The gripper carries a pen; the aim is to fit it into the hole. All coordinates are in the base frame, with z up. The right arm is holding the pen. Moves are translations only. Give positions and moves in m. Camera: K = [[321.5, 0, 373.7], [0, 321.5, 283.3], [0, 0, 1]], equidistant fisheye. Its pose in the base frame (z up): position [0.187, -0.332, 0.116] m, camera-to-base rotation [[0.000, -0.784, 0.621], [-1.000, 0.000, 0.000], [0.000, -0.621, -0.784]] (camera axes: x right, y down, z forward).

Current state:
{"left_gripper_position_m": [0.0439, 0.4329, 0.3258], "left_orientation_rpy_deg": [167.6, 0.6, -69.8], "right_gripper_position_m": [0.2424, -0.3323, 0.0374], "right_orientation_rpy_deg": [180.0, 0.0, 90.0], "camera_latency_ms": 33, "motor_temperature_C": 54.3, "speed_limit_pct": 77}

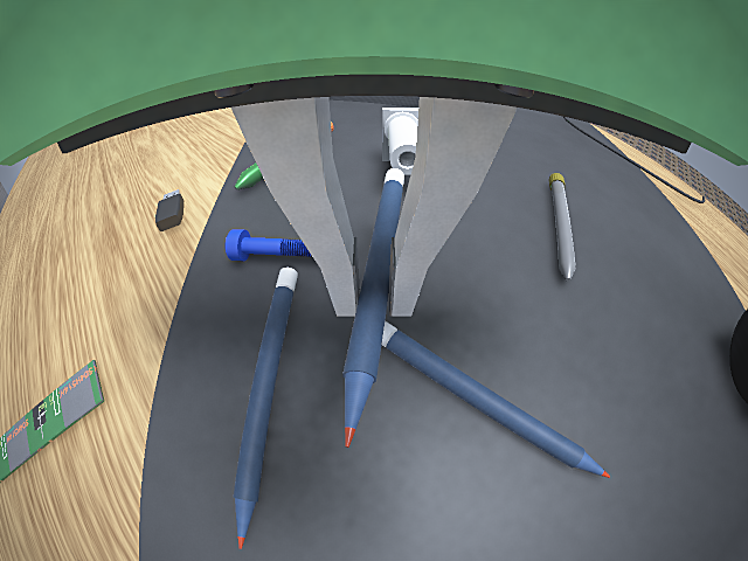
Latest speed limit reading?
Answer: 77%
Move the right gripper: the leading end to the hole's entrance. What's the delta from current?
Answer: [0.0279, -0.0084, -0.0077]
